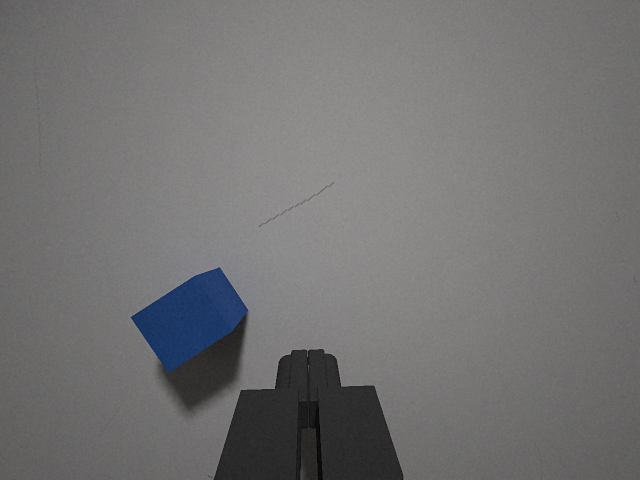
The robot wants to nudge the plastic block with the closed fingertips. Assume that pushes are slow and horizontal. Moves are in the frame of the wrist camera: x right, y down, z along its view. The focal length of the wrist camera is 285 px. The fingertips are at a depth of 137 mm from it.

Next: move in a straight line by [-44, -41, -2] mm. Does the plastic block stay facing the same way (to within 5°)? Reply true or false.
false
